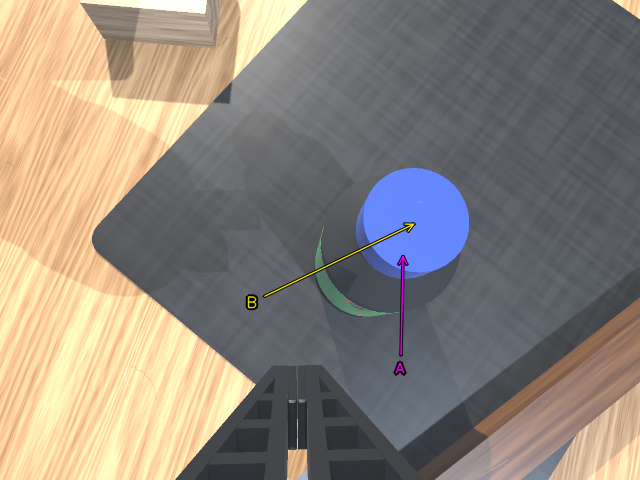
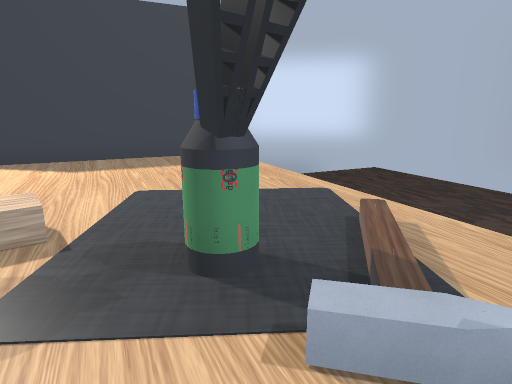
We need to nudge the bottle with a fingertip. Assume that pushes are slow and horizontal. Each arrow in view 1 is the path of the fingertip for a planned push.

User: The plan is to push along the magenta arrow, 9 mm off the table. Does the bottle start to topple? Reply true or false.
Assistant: false

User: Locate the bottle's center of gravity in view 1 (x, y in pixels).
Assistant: [377, 254]
